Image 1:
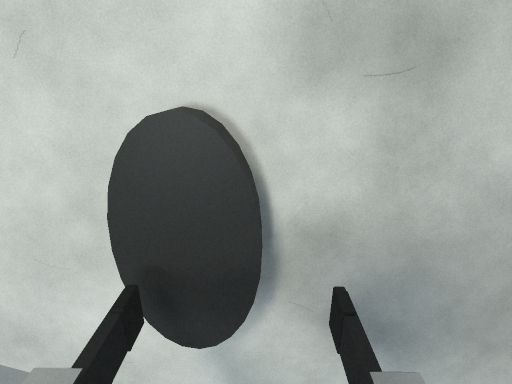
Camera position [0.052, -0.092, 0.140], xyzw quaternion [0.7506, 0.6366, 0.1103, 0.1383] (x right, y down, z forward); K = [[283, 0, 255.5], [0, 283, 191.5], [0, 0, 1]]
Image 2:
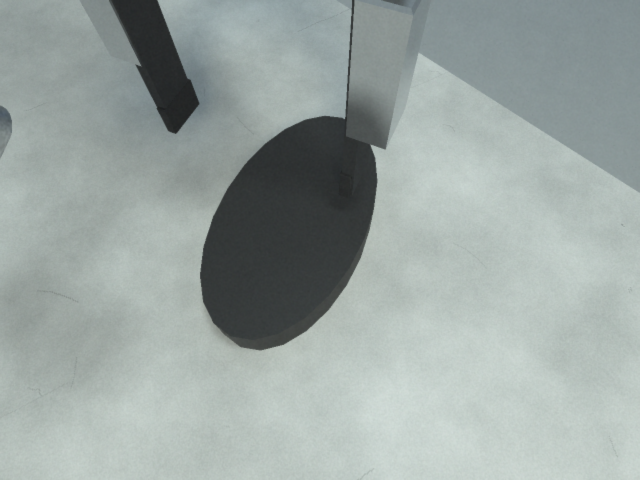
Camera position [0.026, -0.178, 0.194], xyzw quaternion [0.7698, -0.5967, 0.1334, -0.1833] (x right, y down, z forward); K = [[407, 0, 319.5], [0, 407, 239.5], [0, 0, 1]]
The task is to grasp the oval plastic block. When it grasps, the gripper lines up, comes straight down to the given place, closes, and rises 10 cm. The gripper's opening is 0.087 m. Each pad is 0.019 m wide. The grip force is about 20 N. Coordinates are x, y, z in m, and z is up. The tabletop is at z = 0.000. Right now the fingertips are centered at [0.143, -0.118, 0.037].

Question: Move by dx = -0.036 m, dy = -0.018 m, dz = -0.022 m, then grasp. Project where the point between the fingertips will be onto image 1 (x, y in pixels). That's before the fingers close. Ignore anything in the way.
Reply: [189, 220]

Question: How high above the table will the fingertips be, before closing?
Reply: 0.015 m

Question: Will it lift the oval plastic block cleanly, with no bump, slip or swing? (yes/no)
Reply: yes

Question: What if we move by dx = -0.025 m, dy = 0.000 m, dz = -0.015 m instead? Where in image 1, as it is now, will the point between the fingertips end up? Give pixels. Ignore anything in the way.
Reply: [228, 241]

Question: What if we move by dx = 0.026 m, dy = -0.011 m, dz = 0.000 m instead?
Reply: [224, 348]
